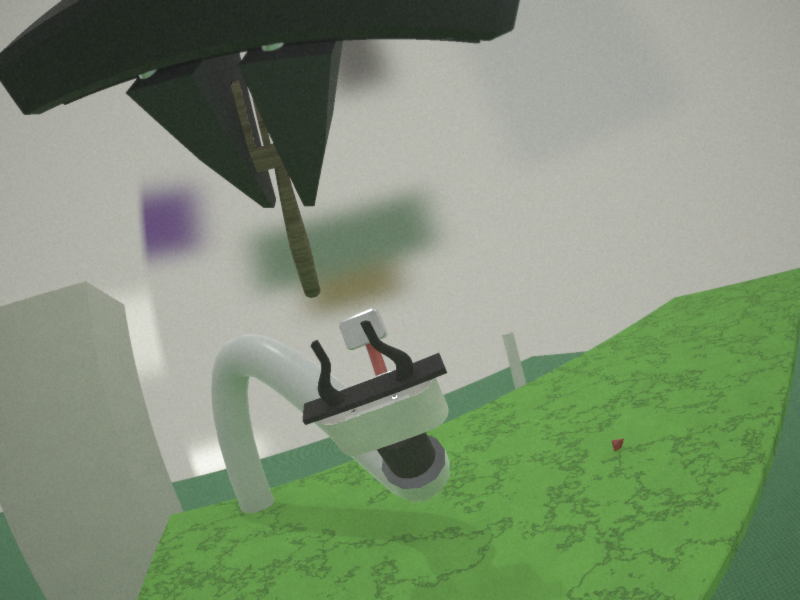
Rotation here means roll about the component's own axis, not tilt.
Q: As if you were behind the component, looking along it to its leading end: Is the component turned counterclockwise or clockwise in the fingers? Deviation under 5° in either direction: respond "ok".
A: Counterclockwise

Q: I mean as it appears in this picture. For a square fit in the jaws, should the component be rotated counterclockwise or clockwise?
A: Clockwise

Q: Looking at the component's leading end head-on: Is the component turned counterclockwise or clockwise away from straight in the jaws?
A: Clockwise
